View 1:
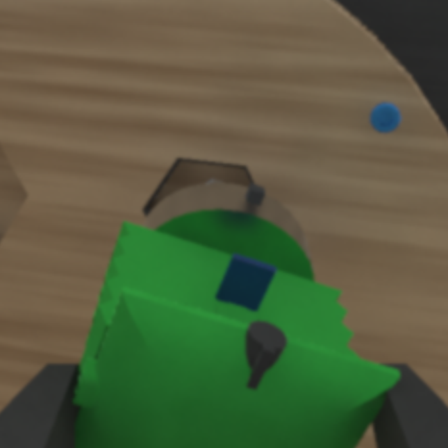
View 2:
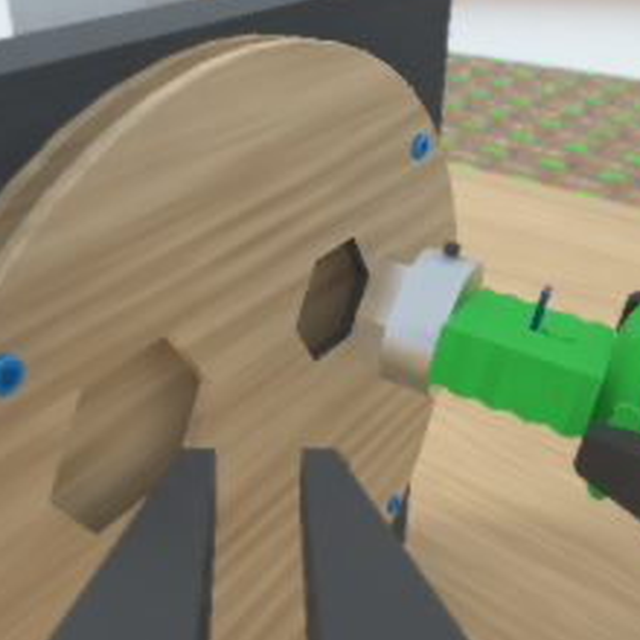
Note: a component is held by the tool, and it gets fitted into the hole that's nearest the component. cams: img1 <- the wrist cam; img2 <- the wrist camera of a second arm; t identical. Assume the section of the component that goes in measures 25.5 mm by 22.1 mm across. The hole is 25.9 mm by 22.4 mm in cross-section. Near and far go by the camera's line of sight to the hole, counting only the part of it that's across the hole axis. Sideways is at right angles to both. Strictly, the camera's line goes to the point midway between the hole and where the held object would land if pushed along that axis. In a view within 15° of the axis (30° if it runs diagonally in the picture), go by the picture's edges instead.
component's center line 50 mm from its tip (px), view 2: (625, 388)
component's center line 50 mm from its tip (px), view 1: (222, 416)
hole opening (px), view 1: (207, 218)
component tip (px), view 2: (375, 302)
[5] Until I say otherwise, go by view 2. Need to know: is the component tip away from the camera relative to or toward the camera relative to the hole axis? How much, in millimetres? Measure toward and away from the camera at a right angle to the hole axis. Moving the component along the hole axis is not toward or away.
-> away, 4.0 mm
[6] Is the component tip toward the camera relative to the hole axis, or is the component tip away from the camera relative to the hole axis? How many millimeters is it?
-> away, 4.0 mm
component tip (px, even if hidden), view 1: (224, 235)
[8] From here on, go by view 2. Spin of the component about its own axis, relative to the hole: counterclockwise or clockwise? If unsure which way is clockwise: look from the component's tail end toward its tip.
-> clockwise
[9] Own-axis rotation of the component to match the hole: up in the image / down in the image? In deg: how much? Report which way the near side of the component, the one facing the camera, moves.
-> down, 16°
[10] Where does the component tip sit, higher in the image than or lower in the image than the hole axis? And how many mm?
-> higher, 2.3 mm
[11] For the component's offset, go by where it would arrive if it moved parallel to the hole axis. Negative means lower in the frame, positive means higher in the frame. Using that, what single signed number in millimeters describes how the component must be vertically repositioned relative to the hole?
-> -2.3 mm
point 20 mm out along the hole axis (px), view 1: (187, 255)
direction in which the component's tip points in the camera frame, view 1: [0.00, -0.47, 0.88]
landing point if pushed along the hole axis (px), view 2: (346, 292)
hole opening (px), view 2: (334, 299)
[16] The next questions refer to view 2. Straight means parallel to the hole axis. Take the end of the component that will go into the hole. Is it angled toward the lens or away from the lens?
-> Toward the lens
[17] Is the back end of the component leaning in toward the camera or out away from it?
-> away
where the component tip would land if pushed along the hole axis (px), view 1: (229, 222)
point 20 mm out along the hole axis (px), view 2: (419, 329)
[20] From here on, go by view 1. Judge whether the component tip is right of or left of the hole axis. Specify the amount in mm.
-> right, 4.5 mm
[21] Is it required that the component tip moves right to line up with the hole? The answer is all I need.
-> no
